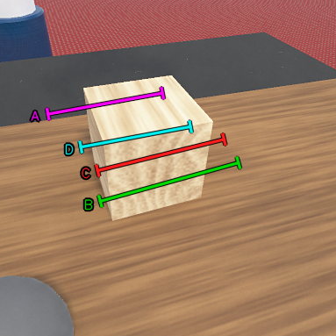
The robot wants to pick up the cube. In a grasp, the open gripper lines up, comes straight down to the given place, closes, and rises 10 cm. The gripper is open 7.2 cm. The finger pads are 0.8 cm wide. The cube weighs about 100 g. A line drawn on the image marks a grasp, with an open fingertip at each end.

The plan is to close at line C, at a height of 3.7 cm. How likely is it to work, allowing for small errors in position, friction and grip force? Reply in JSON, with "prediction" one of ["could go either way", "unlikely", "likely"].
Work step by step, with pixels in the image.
Open fingertips: [97, 170] and [224, 139]
Way in: clear.
The fingers overlap it by 1.8 cm from their tips.
Width at the pads: 5.4 cm
Once gripped, the pads press on it head-on.
Weight: about 100 g
Center of mass: [143, 144], 2.6 cm horizontally from the middle of where it's gripped
The pads can hold that.
Answer: {"prediction": "likely"}
